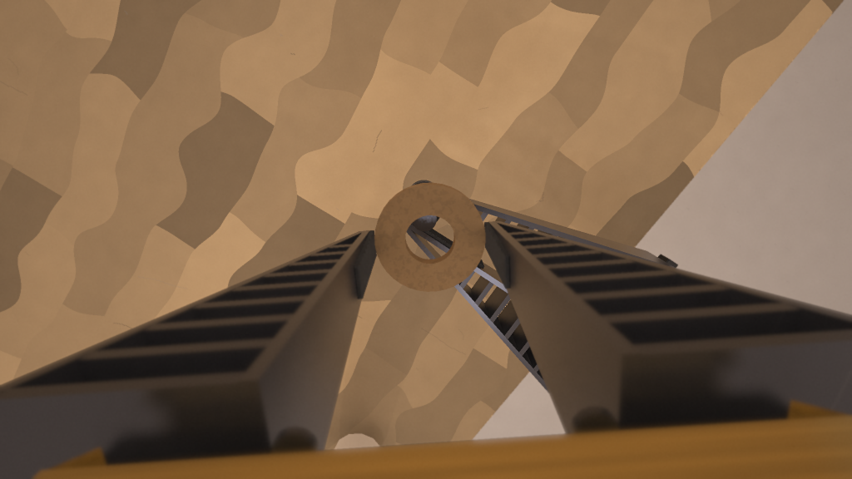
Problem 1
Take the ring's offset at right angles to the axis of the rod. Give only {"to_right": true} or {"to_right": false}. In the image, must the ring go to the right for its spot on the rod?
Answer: {"to_right": false}
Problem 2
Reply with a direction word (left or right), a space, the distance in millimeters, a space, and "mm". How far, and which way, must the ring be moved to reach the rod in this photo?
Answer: left 2 mm
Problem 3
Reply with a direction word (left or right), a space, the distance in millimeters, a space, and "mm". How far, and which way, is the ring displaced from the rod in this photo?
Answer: right 2 mm
